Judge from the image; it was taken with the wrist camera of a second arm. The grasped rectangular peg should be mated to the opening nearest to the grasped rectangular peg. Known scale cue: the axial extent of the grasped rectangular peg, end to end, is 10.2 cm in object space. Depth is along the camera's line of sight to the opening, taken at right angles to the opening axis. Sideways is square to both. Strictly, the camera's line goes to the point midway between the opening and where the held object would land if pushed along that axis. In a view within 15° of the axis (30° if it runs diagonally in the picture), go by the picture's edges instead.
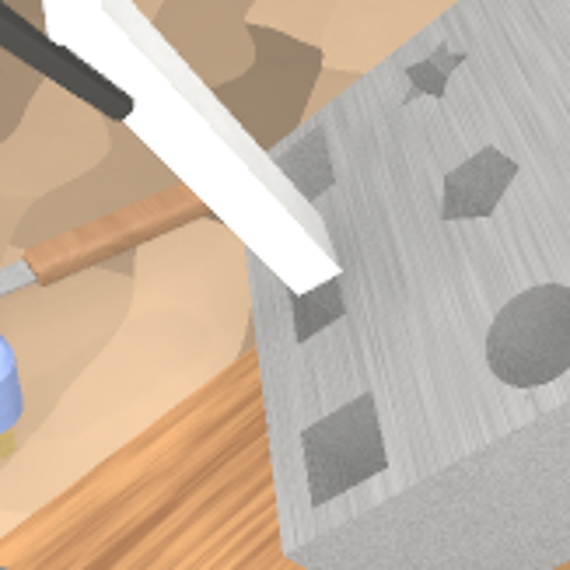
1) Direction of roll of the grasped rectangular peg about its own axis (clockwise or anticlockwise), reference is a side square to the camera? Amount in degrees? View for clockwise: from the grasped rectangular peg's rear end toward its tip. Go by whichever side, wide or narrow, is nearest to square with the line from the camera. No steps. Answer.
18 deg clockwise

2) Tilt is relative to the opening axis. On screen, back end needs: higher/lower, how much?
Lower, 7°

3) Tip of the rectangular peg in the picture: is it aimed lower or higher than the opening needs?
lower

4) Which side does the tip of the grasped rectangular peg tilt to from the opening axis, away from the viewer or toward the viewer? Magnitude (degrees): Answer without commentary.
12 deg away

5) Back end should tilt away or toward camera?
away

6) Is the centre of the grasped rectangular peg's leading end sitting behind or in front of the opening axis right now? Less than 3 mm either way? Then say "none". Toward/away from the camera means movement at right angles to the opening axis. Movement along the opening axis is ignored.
none

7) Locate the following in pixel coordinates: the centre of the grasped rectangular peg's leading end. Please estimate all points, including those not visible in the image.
(310, 256)

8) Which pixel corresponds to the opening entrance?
(313, 296)

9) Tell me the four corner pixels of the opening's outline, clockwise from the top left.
(286, 280), (330, 250), (343, 312), (296, 343)

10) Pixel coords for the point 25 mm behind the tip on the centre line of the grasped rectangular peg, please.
(262, 204)

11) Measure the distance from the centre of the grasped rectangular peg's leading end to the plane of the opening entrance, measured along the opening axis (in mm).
9

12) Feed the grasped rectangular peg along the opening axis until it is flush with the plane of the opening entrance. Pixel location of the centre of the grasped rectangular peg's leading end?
(332, 272)

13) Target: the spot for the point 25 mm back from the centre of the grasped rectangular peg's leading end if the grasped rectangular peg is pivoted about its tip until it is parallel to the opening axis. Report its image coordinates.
(244, 206)
